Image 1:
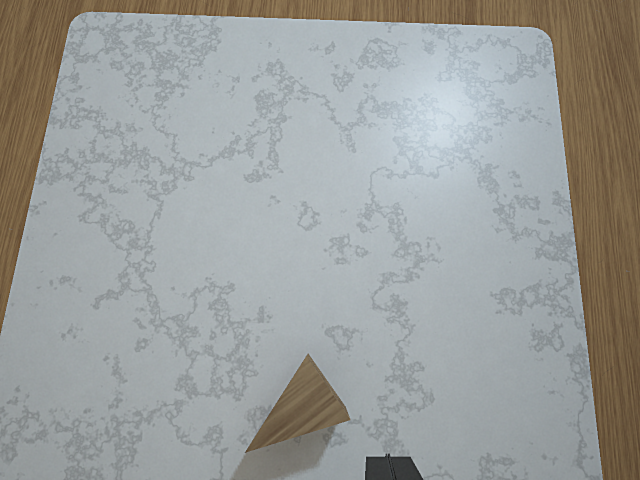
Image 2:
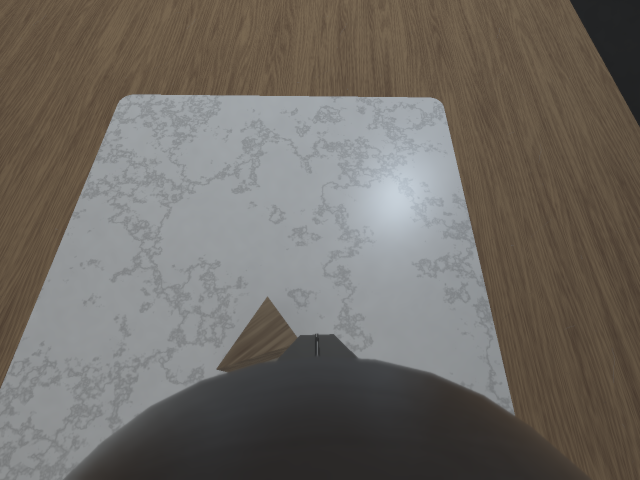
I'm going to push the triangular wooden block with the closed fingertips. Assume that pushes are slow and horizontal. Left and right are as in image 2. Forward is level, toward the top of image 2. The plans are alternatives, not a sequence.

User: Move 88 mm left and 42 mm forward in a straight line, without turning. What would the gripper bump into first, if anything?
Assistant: Nothing

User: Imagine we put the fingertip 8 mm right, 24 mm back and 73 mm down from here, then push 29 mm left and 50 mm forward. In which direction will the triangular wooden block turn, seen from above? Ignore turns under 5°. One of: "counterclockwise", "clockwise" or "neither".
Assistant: counterclockwise

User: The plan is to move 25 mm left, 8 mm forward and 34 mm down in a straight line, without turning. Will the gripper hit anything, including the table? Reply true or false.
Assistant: false

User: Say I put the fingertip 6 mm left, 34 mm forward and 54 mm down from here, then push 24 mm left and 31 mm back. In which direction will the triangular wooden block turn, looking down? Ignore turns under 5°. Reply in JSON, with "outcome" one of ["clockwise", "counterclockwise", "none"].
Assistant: {"outcome": "clockwise"}

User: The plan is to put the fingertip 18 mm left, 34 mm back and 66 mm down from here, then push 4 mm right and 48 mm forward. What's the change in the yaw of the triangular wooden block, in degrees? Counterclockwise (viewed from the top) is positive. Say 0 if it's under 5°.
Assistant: 30
